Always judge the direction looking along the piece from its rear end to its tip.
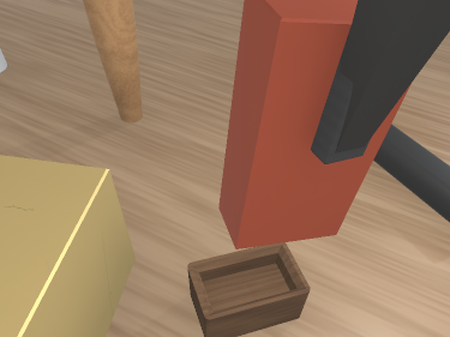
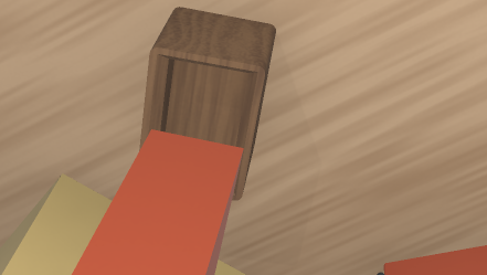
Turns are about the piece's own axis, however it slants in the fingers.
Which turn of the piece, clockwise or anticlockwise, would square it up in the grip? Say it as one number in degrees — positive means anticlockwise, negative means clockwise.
10.9
